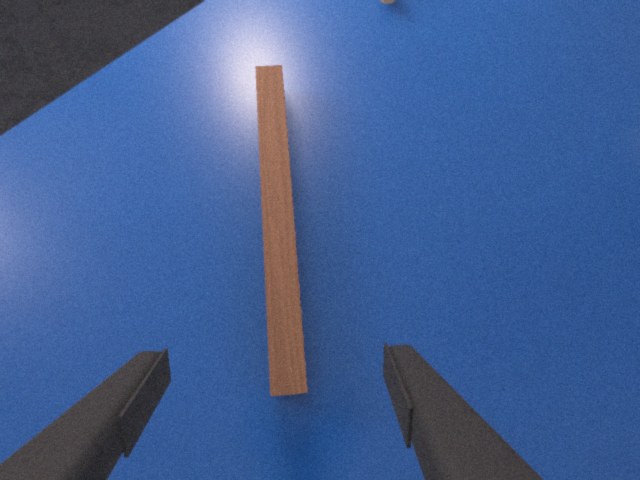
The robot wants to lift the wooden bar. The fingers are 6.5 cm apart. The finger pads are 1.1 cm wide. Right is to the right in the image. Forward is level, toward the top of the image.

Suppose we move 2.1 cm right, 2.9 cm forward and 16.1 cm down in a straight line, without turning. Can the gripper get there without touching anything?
No
